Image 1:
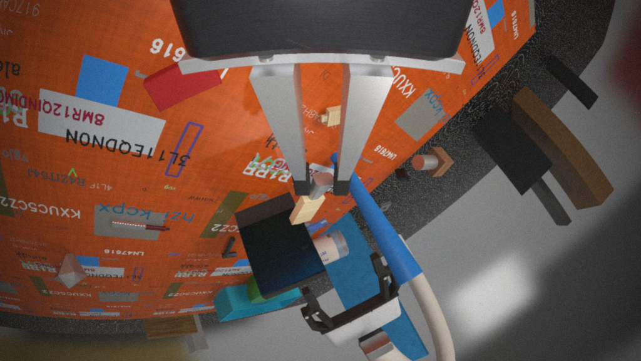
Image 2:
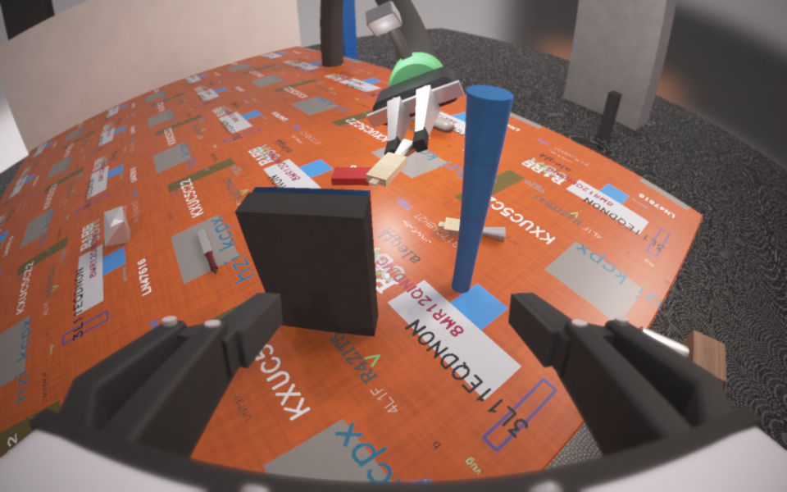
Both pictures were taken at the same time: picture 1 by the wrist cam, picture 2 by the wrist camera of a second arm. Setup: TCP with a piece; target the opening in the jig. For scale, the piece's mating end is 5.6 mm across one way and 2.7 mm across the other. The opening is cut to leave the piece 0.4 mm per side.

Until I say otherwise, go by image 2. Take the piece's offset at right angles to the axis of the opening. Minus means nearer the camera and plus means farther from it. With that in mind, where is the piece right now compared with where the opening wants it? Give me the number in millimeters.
+3 mm

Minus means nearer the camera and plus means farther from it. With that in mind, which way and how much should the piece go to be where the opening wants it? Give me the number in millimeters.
-3 mm

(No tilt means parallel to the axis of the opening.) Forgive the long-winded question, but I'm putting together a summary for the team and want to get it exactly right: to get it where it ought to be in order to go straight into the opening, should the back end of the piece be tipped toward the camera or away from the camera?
Away

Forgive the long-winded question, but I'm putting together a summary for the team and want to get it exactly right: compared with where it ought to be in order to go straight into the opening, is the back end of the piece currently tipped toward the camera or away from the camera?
Toward

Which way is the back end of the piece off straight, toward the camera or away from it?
Toward the camera, by 11°.

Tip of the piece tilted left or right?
Left

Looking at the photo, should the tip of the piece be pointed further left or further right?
It should be pointed further right.
